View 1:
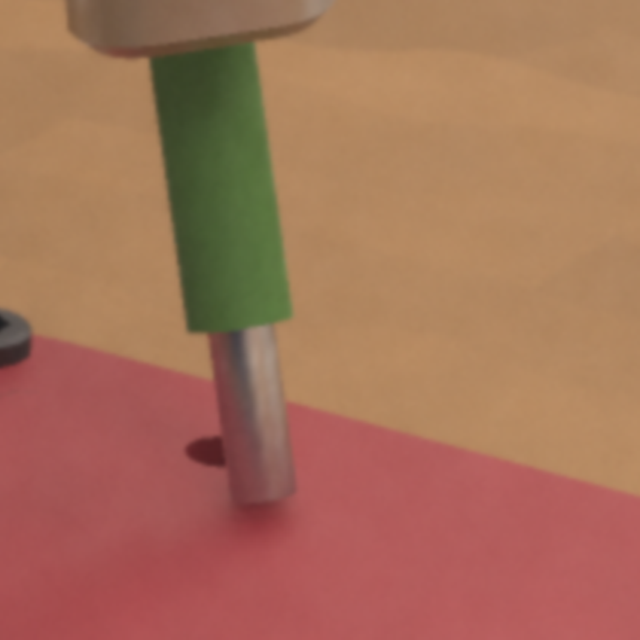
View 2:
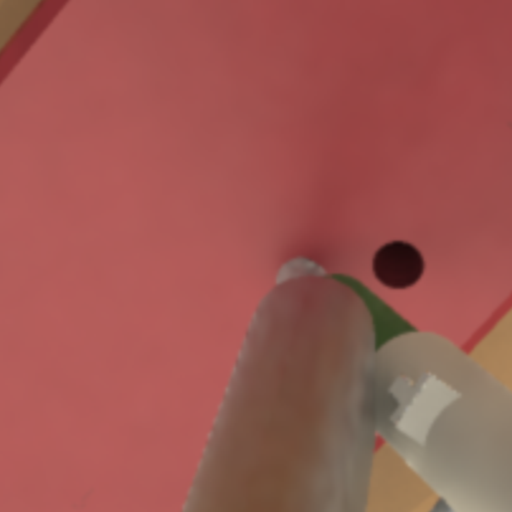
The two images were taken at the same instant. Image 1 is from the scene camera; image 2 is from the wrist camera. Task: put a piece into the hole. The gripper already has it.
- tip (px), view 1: (264, 497)
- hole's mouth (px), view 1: (220, 451)
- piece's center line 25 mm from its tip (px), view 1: (207, 89)
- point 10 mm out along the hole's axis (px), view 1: (228, 304)
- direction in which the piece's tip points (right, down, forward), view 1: [0.14, 0.99, -0.03]
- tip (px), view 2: (298, 280)
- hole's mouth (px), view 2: (398, 265)
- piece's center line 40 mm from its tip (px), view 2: (459, 428)
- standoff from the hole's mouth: 0.9 mm
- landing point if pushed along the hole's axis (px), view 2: (299, 276)
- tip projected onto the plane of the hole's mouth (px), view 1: (264, 510)
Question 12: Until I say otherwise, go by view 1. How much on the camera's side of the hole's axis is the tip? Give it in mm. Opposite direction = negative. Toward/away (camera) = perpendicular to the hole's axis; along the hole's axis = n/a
+7.9
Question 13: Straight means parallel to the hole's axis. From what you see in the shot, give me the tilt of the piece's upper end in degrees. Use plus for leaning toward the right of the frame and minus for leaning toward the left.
-11°
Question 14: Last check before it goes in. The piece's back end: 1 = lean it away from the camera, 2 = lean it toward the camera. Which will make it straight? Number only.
2
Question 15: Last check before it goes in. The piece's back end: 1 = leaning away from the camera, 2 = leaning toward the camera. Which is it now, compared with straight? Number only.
1
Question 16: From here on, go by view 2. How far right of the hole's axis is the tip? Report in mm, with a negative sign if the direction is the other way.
-8.1
